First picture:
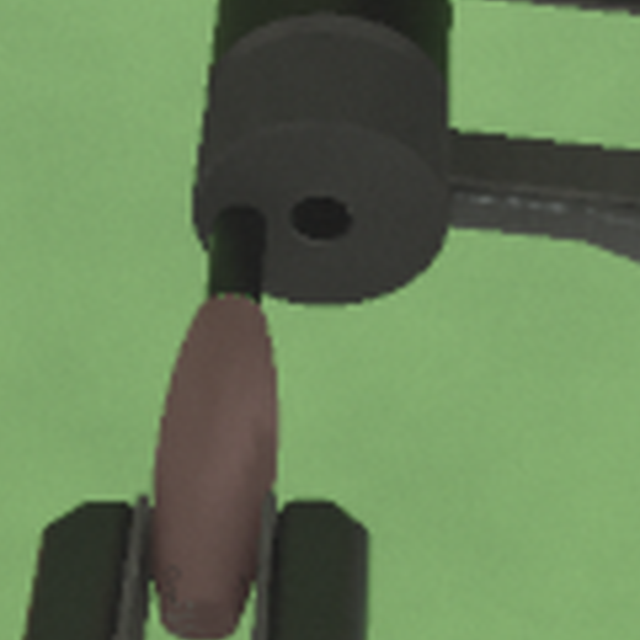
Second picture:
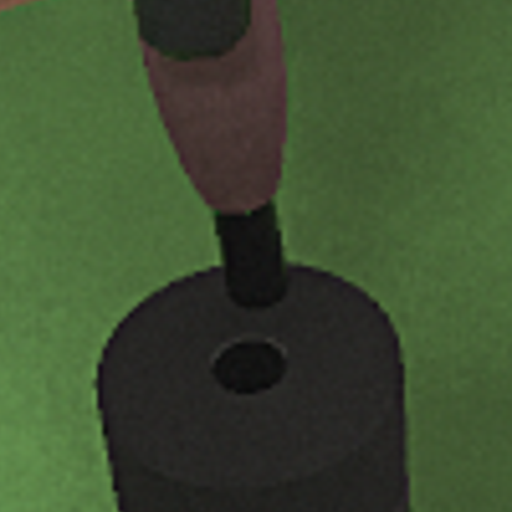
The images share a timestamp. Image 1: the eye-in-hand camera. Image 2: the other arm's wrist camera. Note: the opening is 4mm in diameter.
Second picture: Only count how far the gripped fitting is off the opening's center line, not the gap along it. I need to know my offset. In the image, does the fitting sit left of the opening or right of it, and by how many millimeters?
Right of it, 1 mm

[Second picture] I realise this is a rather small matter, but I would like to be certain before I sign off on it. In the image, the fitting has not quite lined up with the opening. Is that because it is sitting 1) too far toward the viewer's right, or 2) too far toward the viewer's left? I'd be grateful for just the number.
1

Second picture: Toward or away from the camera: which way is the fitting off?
Away from the camera

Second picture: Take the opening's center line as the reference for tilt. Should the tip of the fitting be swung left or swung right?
It should be swung left.

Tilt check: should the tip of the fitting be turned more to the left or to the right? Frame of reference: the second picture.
left

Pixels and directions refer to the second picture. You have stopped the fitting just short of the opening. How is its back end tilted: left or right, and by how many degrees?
Left, 3.1°
